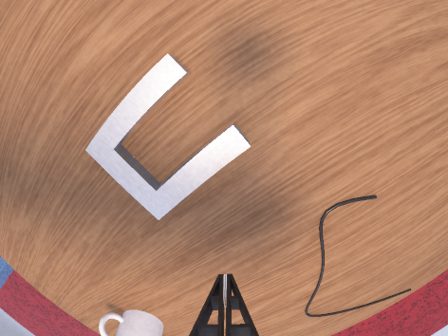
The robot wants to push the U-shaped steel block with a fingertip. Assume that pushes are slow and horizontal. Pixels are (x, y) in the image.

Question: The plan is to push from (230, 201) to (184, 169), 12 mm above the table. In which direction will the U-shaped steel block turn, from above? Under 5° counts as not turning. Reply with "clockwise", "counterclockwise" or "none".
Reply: none
